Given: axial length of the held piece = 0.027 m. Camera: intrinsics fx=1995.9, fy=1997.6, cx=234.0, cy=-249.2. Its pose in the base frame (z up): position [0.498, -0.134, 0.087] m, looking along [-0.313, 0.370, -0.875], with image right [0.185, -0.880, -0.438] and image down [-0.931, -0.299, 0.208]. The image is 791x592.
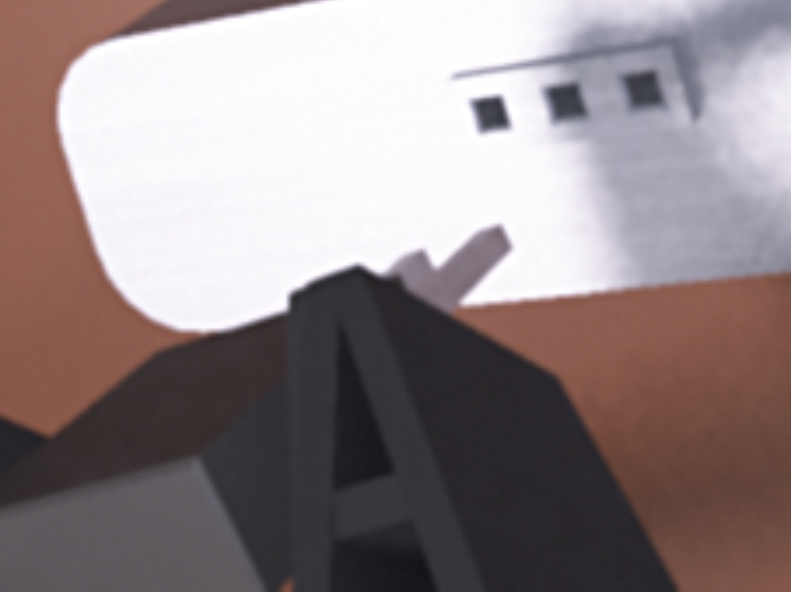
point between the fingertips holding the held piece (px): [234, 402]
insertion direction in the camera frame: [0.44, -0.21, 0.87]
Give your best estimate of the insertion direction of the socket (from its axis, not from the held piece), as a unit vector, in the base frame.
[0.00, 0.00, -1.00]
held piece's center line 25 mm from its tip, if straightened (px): [200, 530]
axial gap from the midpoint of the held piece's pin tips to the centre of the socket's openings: 25 mm
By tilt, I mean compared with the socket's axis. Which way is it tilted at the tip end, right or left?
right
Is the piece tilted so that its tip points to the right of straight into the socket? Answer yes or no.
yes
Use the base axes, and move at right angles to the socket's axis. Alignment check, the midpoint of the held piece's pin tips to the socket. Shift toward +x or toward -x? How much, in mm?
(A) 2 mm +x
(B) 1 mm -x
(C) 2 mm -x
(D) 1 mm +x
B
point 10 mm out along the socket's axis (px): [514, 166]
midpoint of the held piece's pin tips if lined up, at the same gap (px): [423, 277]
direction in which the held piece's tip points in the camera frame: [0.56, -0.24, 0.79]
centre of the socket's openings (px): [564, 103]
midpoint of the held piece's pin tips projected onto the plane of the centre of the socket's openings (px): [562, 91]
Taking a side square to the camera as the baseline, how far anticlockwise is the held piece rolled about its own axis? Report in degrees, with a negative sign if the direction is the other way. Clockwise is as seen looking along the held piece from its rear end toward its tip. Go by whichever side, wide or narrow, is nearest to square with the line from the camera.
-18
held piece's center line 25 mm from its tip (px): [127, 531]
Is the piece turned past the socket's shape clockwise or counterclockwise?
counterclockwise
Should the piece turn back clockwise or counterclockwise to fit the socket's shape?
clockwise
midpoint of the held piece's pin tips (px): [420, 263]
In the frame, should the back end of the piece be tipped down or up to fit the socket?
up
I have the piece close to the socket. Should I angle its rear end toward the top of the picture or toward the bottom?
Top
